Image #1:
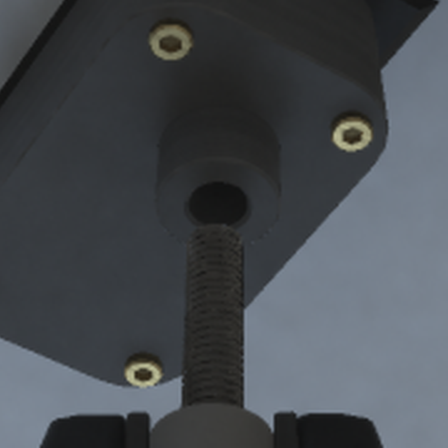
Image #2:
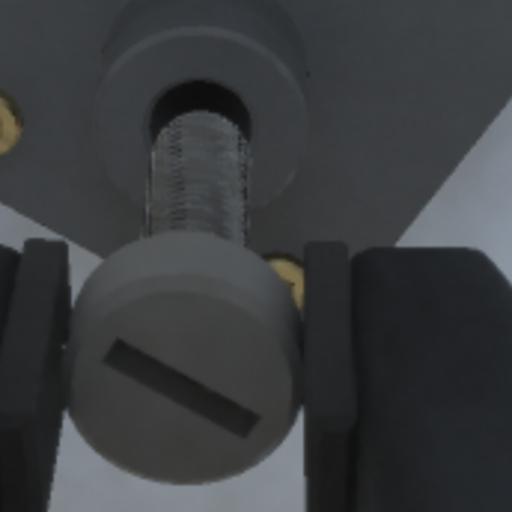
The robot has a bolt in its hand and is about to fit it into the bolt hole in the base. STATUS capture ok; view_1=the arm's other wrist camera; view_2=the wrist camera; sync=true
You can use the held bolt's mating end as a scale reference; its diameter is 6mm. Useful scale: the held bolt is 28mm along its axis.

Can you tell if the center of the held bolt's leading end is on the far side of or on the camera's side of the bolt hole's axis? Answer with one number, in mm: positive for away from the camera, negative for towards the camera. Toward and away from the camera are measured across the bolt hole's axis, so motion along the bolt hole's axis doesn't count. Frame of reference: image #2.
-0.6
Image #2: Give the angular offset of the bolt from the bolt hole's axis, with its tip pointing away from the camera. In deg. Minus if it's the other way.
4.7
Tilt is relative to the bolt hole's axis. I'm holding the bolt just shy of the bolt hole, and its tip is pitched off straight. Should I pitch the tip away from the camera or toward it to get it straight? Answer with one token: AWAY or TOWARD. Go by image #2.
TOWARD
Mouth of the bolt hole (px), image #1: (218, 207)
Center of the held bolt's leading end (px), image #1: (215, 242)
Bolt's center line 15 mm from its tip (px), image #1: (213, 365)
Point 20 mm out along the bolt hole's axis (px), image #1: (215, 356)
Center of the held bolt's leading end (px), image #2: (201, 156)
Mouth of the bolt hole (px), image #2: (200, 131)
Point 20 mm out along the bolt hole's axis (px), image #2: (187, 300)
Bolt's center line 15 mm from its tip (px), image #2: (192, 265)
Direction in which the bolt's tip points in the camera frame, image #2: [0.00, -0.53, 0.85]
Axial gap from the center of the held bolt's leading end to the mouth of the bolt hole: 4.5 mm
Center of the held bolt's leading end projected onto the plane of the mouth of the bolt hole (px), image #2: (204, 122)
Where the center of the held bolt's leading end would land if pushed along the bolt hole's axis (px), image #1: (215, 211)
